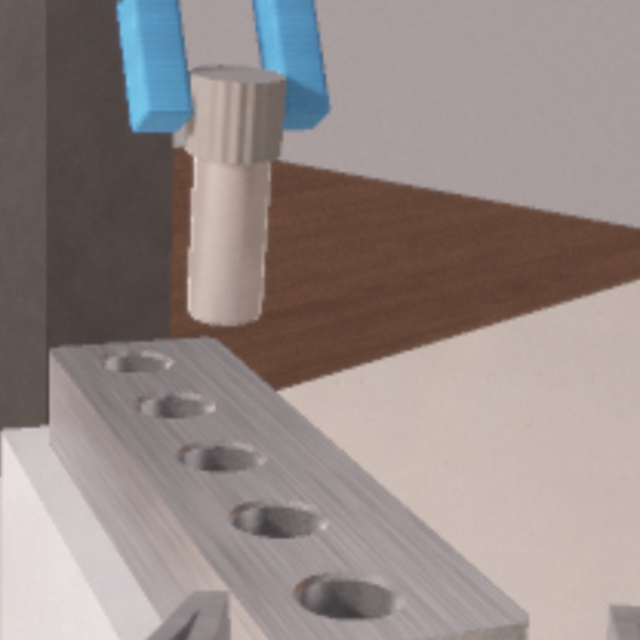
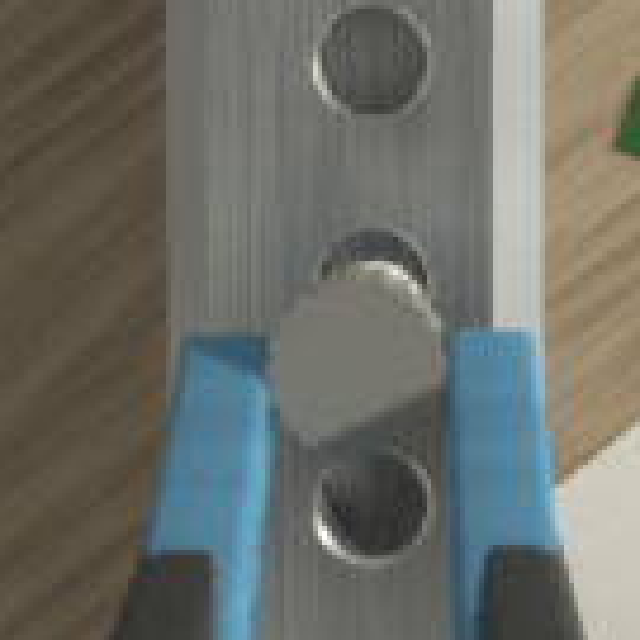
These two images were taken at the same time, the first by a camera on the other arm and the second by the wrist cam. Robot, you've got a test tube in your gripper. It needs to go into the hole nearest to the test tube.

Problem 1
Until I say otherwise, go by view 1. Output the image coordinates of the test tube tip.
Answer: [223, 314]
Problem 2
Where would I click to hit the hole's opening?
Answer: [221, 455]
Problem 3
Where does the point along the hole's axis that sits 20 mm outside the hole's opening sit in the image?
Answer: [224, 344]
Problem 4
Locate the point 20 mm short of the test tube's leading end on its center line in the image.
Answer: [230, 199]
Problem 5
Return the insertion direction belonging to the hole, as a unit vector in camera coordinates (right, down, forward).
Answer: [-0.04, 0.97, 0.23]
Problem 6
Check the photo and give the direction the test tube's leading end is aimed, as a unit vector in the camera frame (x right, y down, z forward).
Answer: [-0.07, 0.95, 0.29]
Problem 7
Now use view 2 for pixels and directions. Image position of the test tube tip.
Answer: [371, 316]
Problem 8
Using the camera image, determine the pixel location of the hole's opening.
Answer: [373, 284]
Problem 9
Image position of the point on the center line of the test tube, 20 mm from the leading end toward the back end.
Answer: [365, 338]
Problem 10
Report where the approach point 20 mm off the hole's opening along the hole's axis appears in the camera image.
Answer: [368, 311]
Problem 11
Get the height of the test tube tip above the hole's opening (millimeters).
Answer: 25.4
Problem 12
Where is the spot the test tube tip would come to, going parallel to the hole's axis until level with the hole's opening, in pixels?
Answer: [376, 280]
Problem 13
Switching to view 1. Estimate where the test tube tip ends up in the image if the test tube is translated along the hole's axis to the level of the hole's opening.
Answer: [219, 457]
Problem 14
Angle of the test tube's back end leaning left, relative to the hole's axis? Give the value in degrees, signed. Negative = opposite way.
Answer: -2
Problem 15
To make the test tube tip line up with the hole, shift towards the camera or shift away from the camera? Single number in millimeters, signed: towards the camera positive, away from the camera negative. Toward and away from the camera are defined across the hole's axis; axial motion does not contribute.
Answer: -0.6
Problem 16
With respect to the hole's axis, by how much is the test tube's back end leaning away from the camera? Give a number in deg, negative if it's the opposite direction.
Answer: -4
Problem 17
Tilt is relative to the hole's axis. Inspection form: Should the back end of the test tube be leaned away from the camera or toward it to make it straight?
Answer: The back end should be leaned 4° away from the camera.
